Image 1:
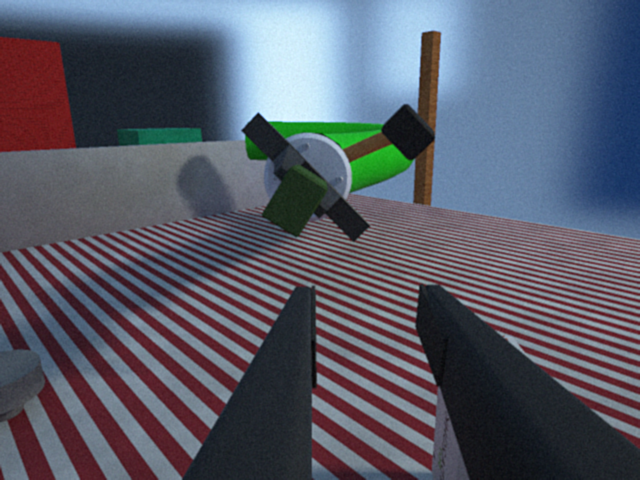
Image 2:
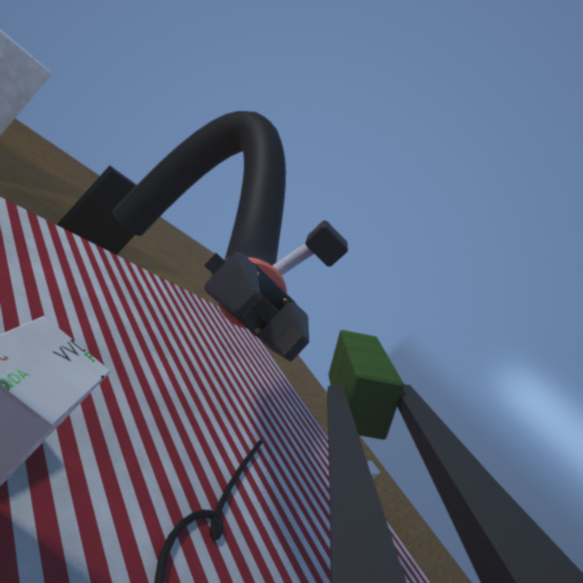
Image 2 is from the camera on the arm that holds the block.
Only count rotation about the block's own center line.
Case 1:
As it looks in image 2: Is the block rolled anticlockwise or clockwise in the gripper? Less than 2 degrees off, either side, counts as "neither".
Clockwise

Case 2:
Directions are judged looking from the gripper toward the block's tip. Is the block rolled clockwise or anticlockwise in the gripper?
Clockwise
